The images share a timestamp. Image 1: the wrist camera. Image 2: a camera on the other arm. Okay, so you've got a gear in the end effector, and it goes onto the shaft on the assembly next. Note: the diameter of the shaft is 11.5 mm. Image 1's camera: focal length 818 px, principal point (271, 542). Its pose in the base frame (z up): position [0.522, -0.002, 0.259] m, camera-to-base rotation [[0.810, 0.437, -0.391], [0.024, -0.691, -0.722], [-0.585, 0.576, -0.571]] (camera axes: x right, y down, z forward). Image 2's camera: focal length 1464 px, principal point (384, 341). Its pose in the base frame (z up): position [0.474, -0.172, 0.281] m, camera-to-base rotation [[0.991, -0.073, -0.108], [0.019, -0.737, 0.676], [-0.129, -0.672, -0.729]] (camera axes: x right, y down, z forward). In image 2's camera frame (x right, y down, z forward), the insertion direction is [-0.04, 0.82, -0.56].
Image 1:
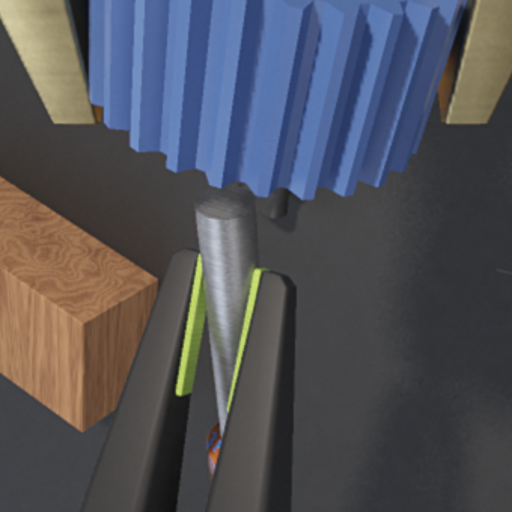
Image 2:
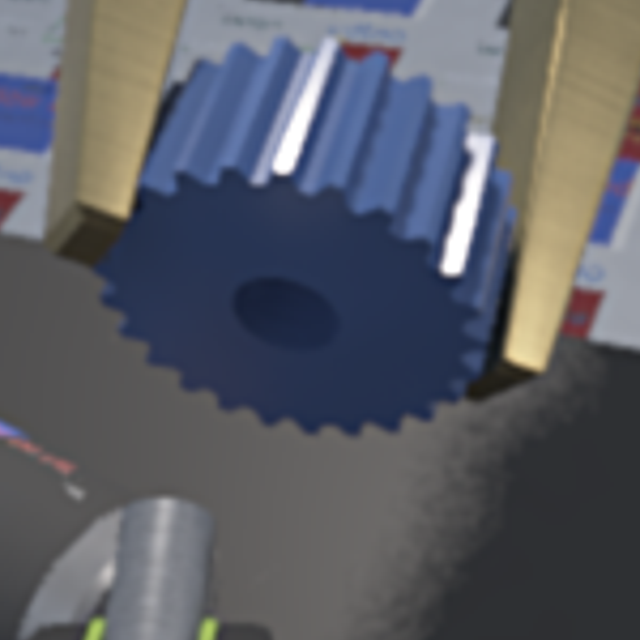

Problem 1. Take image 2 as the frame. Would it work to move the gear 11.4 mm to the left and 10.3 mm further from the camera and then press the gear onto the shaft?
Not yet. Swing the gear's tail end 11° to the left and 3° nearer to the camera, pivoting on its leading end. Then make that move, and guide it straight on.
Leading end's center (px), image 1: (257, 99)
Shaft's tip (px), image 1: (225, 202)
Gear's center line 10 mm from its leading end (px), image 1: (268, 29)
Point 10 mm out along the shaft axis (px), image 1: (221, 150)
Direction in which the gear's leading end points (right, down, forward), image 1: [-0.17, 0.57, 0.81]
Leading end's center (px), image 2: (285, 315)
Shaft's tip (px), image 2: (169, 521)
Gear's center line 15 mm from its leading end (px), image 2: (315, 230)
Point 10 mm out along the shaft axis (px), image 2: (178, 449)
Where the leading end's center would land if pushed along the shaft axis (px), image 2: (269, 490)
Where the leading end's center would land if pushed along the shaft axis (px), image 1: (263, 244)
